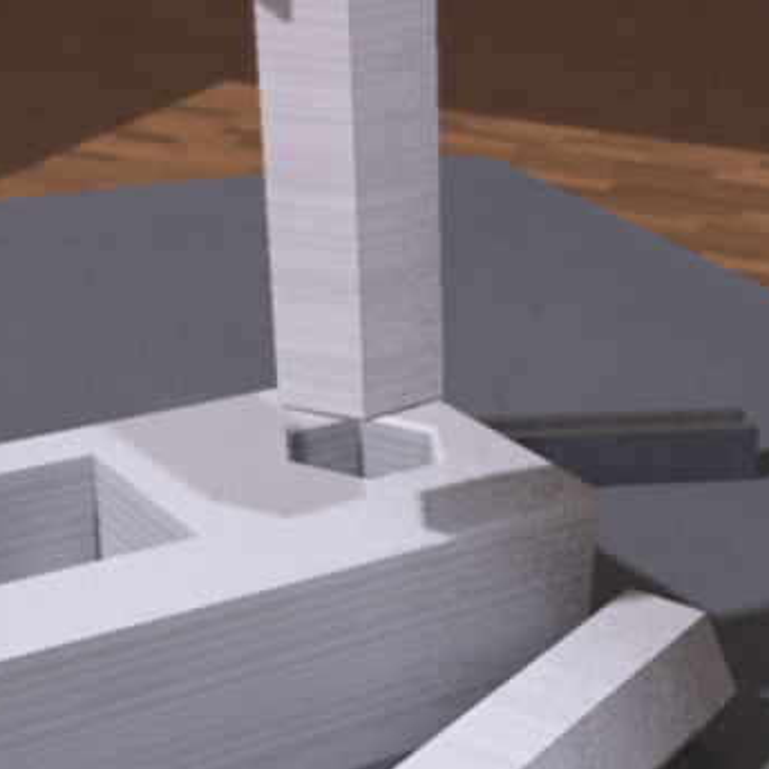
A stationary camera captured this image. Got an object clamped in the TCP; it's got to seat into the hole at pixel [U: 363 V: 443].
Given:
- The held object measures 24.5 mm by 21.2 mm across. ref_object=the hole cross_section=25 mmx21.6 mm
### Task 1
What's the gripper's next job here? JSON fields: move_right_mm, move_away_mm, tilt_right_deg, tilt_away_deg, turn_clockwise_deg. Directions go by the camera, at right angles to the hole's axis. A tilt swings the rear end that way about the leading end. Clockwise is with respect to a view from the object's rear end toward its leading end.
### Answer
{"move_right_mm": 1.0, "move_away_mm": 32.1, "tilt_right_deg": 4, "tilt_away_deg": 1, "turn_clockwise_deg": 0}
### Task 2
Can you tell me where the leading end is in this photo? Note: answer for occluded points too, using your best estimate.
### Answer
[358, 389]
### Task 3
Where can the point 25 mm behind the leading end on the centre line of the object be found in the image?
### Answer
[351, 206]
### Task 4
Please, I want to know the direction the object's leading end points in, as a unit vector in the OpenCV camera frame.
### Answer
[0.02, 0.89, 0.45]
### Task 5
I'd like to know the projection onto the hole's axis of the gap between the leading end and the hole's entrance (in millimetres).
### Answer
21
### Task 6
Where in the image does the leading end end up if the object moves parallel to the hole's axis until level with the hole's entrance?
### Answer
[354, 534]
